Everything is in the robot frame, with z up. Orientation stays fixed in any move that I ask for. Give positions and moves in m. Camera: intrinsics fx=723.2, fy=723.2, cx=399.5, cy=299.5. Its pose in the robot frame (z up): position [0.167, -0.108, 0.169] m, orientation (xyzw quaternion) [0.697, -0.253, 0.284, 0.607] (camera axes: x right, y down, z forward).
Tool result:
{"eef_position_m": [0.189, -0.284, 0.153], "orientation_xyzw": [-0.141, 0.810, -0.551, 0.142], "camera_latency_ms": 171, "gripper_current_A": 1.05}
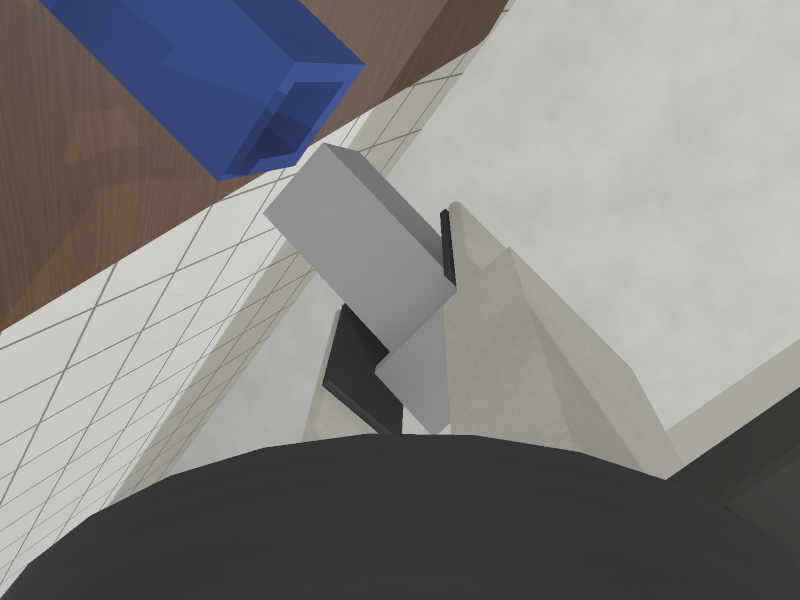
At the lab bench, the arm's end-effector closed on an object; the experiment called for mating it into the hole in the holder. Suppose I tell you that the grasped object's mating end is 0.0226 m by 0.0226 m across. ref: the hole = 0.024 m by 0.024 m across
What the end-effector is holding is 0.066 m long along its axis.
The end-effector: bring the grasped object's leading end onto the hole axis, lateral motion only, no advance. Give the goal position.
[0.196, -0.280, 0.153]
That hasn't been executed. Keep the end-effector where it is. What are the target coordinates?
[0.189, -0.284, 0.153]
